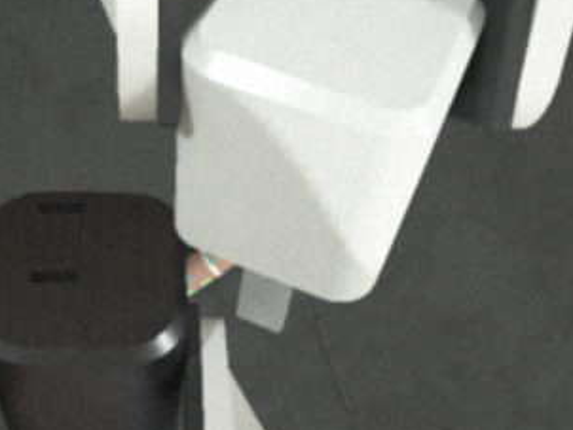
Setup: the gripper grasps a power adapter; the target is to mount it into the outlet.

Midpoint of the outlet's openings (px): [58, 241]
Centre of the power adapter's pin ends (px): [276, 287]
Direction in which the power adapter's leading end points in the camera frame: [-0.03, 0.52, 0.85]
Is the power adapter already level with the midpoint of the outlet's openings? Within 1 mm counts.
Yes
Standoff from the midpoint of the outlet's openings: 0 mm
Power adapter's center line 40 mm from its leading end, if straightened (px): [333, 55]
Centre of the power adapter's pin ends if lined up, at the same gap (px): [57, 239]
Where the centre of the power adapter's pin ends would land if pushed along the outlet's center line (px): [276, 289]
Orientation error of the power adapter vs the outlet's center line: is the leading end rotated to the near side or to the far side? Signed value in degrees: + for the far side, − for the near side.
0
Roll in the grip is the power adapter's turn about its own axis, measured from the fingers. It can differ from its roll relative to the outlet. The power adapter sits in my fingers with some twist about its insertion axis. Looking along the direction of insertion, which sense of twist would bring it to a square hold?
Counterclockwise
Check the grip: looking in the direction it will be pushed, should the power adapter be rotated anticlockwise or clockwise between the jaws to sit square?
It should be rotated anticlockwise between the jaws.
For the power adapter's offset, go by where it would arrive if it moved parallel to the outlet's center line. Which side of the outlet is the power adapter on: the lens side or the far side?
the lens side
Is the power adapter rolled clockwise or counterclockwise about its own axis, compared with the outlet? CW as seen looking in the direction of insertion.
Clockwise
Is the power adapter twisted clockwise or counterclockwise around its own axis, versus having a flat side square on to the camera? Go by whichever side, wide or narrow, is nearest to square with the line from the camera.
Clockwise
